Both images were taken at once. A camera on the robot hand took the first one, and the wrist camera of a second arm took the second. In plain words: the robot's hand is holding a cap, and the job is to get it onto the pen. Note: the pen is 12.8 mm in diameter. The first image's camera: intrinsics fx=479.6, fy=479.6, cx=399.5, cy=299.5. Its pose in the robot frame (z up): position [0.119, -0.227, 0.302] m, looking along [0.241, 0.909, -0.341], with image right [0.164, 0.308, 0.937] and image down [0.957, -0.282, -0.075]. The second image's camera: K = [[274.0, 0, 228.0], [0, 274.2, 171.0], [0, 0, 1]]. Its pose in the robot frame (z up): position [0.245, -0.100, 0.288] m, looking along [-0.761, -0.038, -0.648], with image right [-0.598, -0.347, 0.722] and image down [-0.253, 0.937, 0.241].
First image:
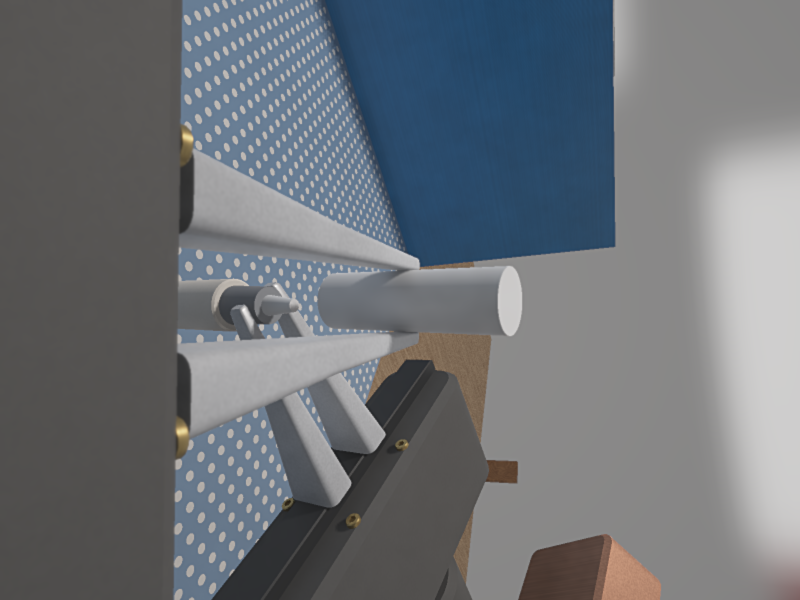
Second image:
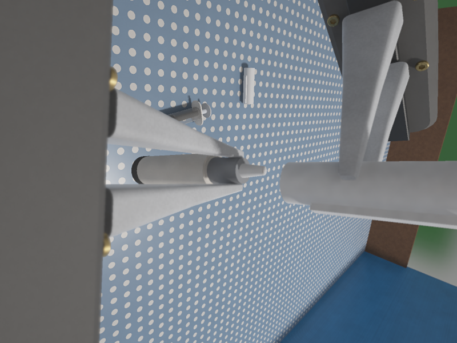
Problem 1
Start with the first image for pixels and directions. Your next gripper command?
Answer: Shift the cap 1.3 mm down in the image and 4.6 mm toward the camera. Then push it straight on.
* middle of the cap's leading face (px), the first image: [335, 301]
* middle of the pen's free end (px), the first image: [294, 305]
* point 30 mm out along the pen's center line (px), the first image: [376, 306]
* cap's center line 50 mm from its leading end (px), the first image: [502, 301]
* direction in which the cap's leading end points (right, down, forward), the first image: [-0.84, 0.00, 0.54]
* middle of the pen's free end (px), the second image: [264, 170]
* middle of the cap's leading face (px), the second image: [289, 182]
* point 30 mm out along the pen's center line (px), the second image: [338, 170]
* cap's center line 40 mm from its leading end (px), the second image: [413, 188]
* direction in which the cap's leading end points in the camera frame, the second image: [-0.78, -0.02, 0.63]
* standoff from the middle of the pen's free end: 11.9 mm
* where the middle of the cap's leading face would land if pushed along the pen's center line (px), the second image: [262, 181]
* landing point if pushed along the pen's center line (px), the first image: [305, 301]
